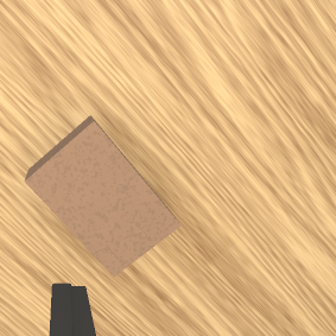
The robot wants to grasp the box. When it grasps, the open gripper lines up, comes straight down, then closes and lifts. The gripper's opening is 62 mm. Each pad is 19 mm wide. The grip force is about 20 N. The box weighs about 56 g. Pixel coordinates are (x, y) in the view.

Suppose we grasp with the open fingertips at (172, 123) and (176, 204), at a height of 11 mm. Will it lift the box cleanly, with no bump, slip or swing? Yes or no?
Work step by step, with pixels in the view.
Way in: a finger hits the box at (180, 224).
Answer: No
